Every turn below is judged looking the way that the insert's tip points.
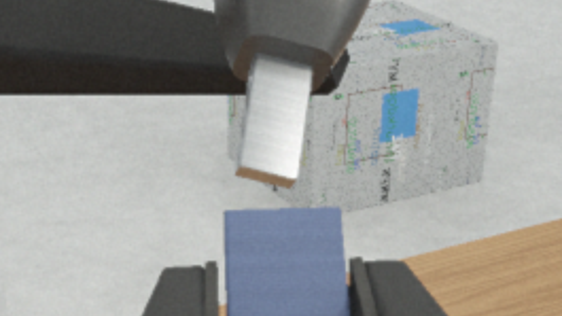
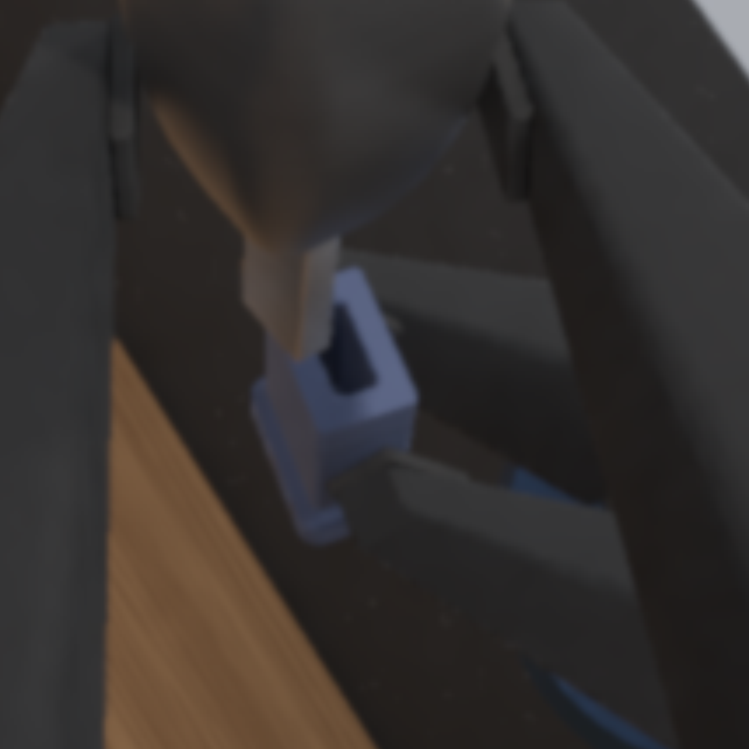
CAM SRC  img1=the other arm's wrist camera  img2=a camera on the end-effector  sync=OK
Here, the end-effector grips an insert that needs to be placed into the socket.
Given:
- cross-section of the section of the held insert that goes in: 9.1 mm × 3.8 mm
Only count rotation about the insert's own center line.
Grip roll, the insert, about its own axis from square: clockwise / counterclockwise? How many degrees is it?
30.9° counterclockwise
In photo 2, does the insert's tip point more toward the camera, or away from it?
away
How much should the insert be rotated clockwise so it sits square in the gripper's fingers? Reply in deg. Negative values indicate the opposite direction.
+30.9
